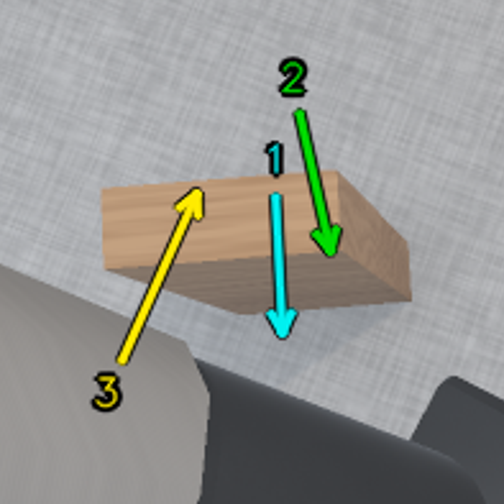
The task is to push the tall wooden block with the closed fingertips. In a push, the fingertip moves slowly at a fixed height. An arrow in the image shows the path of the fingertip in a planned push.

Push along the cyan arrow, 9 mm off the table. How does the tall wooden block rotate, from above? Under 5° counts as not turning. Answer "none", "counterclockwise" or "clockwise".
counterclockwise
